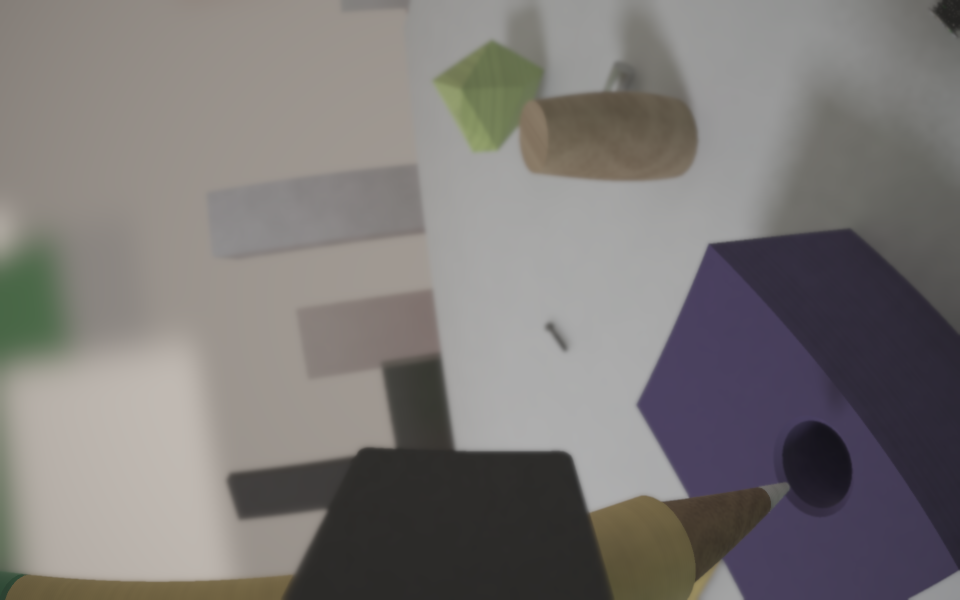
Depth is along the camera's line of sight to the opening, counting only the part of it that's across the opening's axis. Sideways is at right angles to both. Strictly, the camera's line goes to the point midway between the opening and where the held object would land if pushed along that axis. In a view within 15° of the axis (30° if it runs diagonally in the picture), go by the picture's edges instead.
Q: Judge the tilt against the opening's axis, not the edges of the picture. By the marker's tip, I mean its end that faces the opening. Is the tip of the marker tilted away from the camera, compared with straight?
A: Yes
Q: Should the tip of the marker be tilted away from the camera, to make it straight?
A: No
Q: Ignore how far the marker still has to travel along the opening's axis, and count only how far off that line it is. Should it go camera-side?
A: No.
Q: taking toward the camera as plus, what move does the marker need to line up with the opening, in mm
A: -4.7 mm
